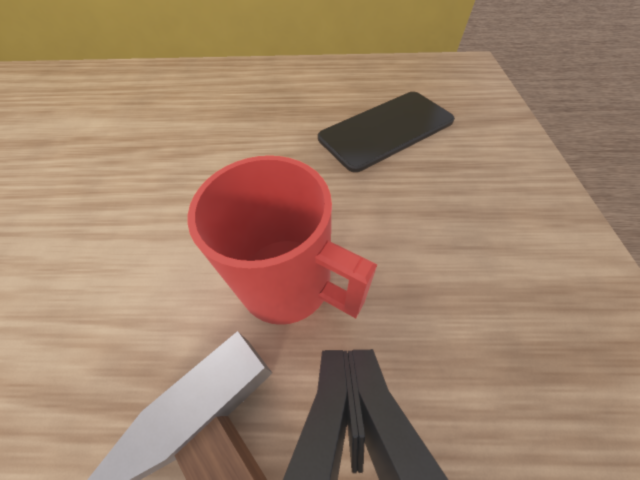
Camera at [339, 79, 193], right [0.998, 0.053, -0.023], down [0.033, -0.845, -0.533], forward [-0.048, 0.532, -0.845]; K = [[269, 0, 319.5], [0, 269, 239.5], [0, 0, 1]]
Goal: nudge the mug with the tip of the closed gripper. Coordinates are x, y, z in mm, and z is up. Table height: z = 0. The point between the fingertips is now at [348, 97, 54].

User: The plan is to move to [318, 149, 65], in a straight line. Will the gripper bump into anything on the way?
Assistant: Yes
